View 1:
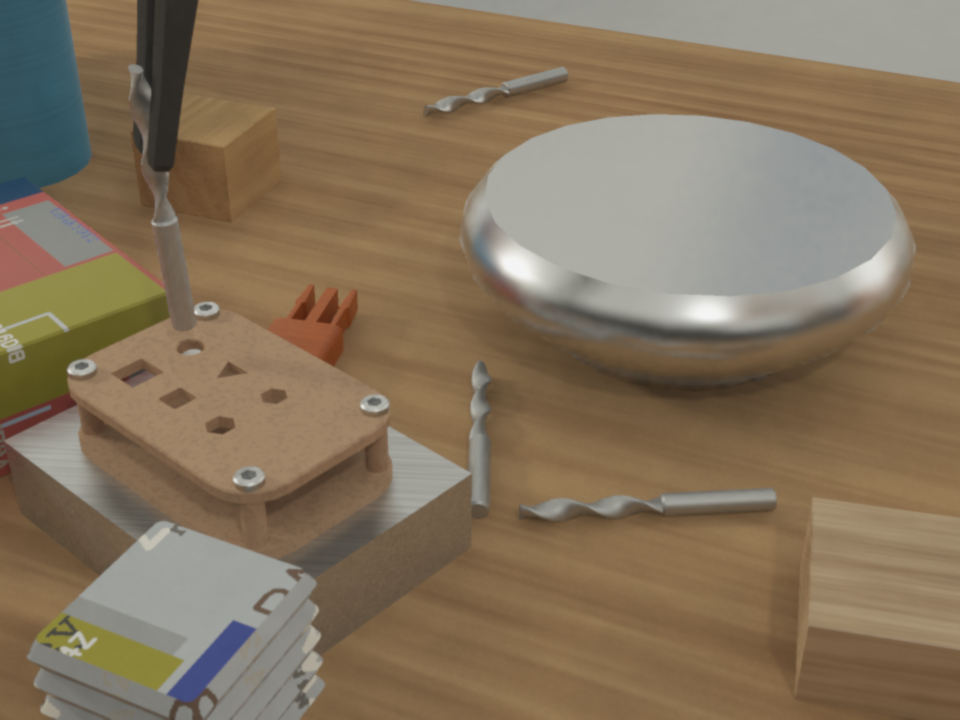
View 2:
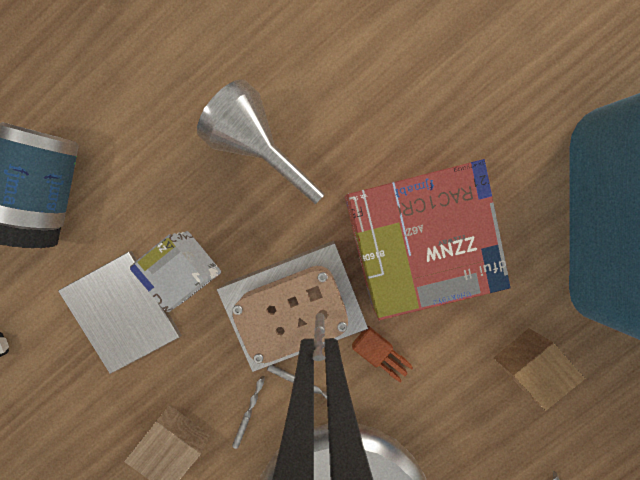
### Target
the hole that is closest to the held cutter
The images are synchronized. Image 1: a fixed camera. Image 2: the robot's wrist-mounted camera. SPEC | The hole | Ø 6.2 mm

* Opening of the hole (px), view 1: [190, 346]
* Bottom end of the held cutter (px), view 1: [184, 326]
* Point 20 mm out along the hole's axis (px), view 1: [180, 269]
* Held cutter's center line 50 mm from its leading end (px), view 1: [144, 117]
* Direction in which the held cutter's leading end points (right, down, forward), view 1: [0.04, 0.83, 0.56]
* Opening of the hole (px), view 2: [322, 314]
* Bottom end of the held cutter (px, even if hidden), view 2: [320, 316]
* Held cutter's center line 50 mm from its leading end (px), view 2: [319, 348]
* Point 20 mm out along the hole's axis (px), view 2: [322, 326]
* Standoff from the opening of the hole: 6.7 mm
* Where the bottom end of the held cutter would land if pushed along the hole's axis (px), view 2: [320, 313]
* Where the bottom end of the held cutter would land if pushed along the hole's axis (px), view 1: [188, 351]
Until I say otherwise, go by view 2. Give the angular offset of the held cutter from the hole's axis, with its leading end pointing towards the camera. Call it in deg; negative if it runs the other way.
-3
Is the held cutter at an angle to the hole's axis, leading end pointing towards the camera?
No
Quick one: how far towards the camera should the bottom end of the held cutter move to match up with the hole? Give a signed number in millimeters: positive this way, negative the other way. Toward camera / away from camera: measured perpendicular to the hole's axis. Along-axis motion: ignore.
-1.0
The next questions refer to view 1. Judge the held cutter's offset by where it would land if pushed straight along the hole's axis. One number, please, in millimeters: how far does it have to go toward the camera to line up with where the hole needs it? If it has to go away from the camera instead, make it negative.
-1.9 mm
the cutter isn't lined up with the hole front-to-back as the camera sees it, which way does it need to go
back, away from the camera
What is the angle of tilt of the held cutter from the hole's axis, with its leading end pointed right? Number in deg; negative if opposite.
+3
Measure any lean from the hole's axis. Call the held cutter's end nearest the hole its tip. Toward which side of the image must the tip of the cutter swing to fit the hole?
Left
